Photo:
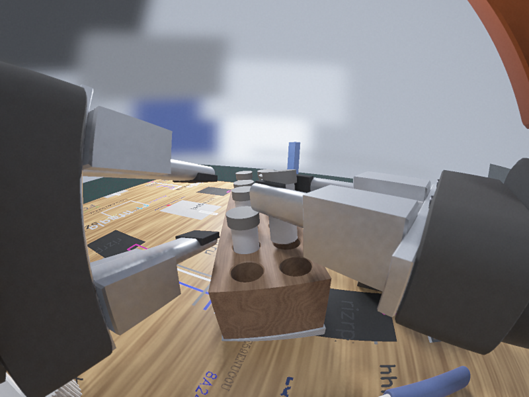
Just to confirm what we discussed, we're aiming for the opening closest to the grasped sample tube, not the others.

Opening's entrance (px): x=286, y=241
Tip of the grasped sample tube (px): x=284, y=239
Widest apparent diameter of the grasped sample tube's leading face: 24 px
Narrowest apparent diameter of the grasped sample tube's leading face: 9 px
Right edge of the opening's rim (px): x=300, y=241
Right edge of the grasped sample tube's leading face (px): x=296, y=238
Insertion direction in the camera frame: [0.07, 0.95, 0.31]
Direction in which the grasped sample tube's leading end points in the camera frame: [0.09, 0.98, 0.17]
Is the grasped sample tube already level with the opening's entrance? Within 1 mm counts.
No
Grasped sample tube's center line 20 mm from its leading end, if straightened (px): x=283, y=213
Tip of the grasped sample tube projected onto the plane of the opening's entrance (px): x=284, y=245
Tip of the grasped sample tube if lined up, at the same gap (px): x=286, y=235
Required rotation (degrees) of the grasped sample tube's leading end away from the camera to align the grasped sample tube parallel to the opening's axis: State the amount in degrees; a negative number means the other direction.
8
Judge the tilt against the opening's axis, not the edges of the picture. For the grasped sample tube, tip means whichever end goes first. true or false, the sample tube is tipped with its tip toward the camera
true
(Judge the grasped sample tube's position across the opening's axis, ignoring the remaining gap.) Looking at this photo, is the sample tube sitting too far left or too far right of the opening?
It's sitting too far left.
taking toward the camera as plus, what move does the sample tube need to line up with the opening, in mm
-5.7 mm
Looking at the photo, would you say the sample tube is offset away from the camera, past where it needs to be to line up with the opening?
No
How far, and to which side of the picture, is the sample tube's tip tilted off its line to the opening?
2° to the right
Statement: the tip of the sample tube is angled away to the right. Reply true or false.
true
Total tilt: 8 degrees
